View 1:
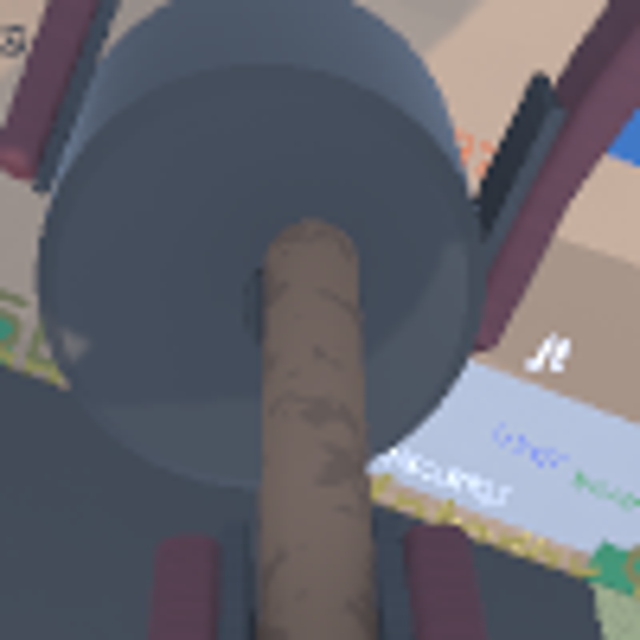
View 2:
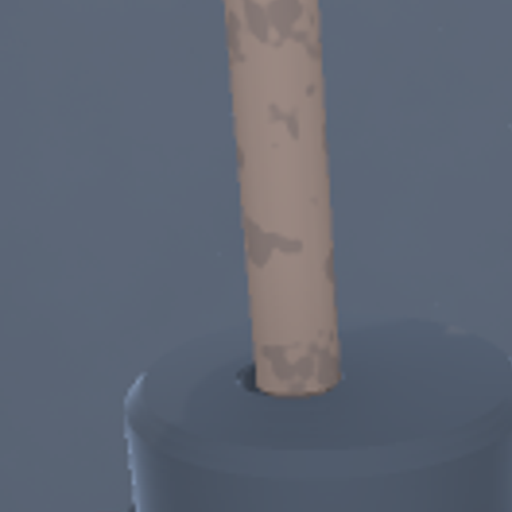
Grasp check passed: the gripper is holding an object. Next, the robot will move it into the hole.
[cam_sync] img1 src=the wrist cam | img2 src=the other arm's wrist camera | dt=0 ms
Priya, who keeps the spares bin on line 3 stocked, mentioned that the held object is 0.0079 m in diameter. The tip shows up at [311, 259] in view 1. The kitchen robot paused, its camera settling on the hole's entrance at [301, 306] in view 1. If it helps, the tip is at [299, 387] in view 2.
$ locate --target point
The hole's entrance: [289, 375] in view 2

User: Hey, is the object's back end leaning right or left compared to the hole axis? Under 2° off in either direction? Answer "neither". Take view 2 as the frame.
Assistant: neither
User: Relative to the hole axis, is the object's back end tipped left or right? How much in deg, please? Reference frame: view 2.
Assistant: 1° left
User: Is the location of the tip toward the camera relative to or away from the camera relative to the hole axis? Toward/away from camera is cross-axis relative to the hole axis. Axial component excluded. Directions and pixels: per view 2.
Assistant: toward
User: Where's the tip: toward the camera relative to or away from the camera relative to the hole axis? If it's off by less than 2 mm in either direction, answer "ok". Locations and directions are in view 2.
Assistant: toward
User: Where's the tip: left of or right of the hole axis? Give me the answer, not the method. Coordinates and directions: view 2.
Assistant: right
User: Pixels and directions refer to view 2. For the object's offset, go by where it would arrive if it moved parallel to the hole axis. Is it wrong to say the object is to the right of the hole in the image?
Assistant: No
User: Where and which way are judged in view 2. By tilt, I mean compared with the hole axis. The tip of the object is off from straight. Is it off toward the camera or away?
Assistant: toward
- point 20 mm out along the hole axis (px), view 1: [306, 401]
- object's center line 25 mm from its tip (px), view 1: [313, 406]
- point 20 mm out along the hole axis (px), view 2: [278, 165]
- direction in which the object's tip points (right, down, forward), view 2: [0.07, 0.92, 0.38]
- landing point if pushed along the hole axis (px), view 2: [299, 392]
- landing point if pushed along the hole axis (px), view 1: [311, 257]
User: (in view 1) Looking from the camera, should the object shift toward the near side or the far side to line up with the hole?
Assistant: Far side
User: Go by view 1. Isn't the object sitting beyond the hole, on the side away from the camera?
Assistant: No
